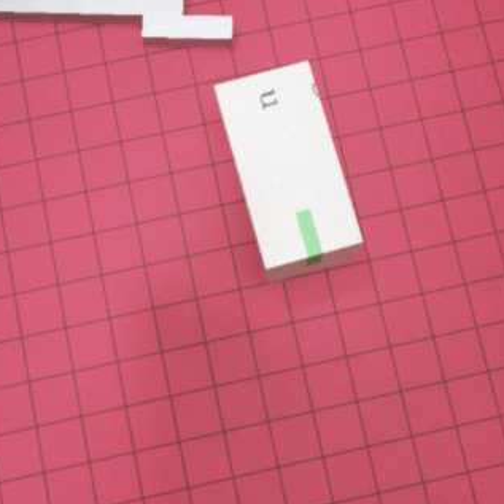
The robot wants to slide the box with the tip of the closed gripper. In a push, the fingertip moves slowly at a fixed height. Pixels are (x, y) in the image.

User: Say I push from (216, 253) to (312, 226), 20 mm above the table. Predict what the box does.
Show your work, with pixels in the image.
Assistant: In the image, it goes mostly right.
The center of mass is at (287, 177).
The push's line passes below the center of mass.
Pushing right, below the center of mass, turns it counterclockwise.
Answer: It slides, and turns counterclockwise by about 35° (seen from above).
